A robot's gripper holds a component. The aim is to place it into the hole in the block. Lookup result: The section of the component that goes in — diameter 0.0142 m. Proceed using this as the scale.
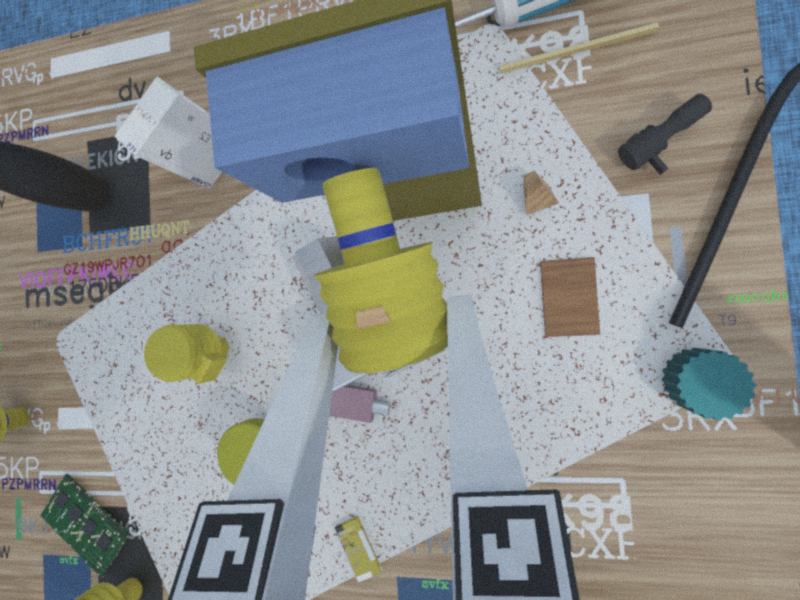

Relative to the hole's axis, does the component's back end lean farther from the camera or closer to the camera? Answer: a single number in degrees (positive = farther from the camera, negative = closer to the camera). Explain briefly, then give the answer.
If it were straight, the component would be seen about 70° from end-on
It's seen about 82° from end-on
Its back end leans 82 - 70 = 12° farther from the camera, so its tip points closer to the camera
So: 12
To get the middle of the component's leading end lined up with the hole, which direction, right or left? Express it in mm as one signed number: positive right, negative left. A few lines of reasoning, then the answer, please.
Tip at [350, 176], hole at [318, 172]
Gap along the axis ≈ 2.2 mm
Pushed straight in, it lands at [349, 167]
Its miss has a component of 31.2 px right
Scale that way ≈ 4.16 px/mm
Offset = 31.2 / 4.16 = 7.5 mm
So: -7.5
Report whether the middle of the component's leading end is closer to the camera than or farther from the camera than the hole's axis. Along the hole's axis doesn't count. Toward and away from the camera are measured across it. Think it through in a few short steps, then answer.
Tip at [350, 176], hole at [318, 172]
Gap along the axis ≈ 2.2 mm
Pushed straight in, it lands at [349, 167]
Its miss has a component of 2.4 px closer to the camera
Scale that way ≈ 1.53 px/mm
Offset = 2.4 / 1.53 = 1.6 mm
So: closer
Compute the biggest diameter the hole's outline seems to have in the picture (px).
67 px
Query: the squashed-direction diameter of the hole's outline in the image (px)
25 px
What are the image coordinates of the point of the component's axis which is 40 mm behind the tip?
[393, 332]
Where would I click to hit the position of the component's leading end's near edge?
[351, 171]
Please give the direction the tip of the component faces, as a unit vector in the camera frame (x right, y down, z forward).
[-0.26, -0.95, -0.15]
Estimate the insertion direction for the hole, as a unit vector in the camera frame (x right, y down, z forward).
[-0.11, -0.99, 0.07]
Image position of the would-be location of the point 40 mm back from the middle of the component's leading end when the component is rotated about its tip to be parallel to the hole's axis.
[368, 341]
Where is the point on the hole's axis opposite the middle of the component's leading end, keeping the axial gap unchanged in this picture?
[319, 181]
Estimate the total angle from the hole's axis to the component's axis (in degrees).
15°
